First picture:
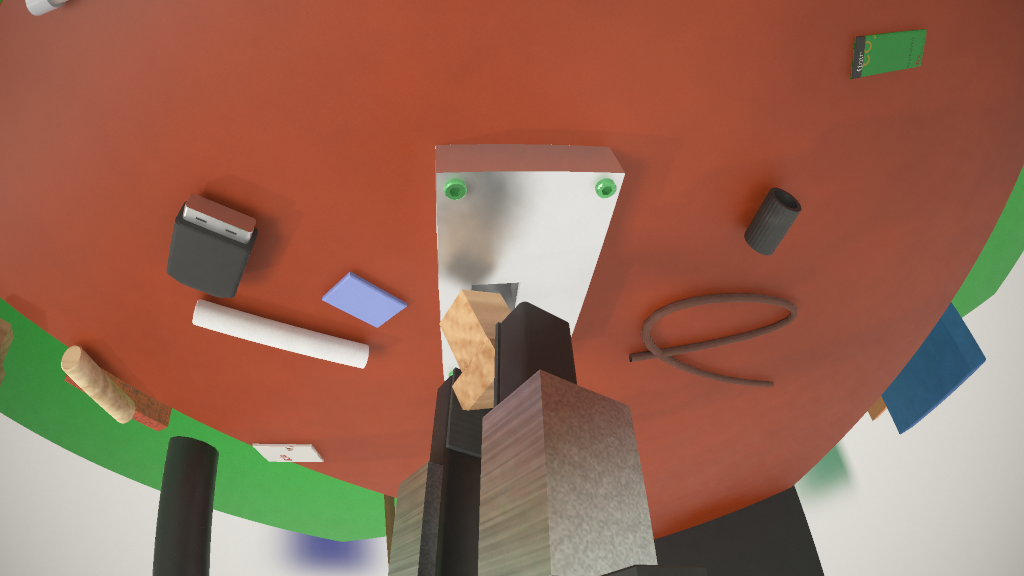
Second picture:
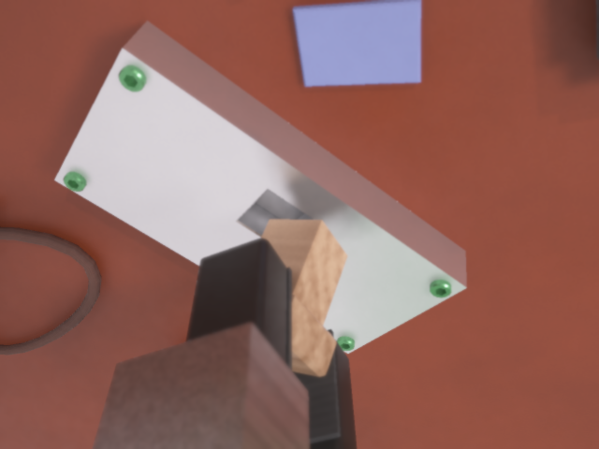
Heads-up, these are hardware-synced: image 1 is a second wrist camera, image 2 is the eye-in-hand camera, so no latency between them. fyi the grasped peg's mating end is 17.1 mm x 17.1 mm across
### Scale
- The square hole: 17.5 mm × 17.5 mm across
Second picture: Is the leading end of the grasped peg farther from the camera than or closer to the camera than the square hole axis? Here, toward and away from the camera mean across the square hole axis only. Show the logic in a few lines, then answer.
The second picture: tip at (308, 237), square hole at (276, 221)
The first picture: tip at (469, 308), square hole at (494, 299)
Let g be the gap along the axis, d the offset away from the second picture's camera, and s the offset to the right in the second picture
s ≈ 10.4 mm
In the second picture it looks 1.5 mm out along the axis: 0.72 g + 0.7 d - 0.03 s = 1.5
In the first picture it looks -9.0 mm across the axis (right is positive): 0.97 d - 0.24 s = -9.0
Solving: g = 9.0 mm, d = -6.7 mm
Answer: Closer

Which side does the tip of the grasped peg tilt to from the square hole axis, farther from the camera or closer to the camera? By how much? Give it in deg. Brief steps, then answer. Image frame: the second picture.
If it were straight, the grasped peg would be seen about 46° from end-on
It's seen about 62° from end-on
Its tail end leans 62 - 46 = 16° farther from the camera, so its tip points closer to the camera
Answer: Closer, 16 deg

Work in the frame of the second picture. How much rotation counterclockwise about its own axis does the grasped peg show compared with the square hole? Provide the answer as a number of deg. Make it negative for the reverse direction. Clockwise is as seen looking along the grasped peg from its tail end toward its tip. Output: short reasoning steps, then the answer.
Across its tip, its midline runs from (283, 237) to (335, 238)
Matched to the square hole, that would run from (293, 245) to (325, 229)
So it's rolled about 30° clockwise
Answer: -30

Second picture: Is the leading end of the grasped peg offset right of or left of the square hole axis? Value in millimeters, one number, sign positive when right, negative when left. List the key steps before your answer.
Tip at (308, 237), square hole at (276, 221)
Gap along the axis ≈ 9.0 mm
Pushed straight in, it lands at (314, 216)
Its miss has a component of 35.1 px right
Scale that way ≈ 3.39 px/mm
Offset = 35.1 / 3.39 = 10.4 mm
Answer: 10.4
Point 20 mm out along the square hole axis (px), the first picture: (501, 343)
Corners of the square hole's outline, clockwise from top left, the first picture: (472, 285), (519, 283), (514, 312), (470, 315)
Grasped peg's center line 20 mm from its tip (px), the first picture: (493, 352)
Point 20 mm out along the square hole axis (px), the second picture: (260, 271)
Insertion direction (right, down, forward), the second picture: [0.19, -0.69, 0.70]
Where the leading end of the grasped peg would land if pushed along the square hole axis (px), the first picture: (467, 289)

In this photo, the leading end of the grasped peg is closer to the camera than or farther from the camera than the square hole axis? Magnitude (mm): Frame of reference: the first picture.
Closer, 8.1 mm

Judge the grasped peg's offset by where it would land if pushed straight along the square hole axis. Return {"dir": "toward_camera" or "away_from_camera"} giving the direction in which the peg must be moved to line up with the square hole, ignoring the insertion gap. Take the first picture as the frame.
{"dir": "away_from_camera"}
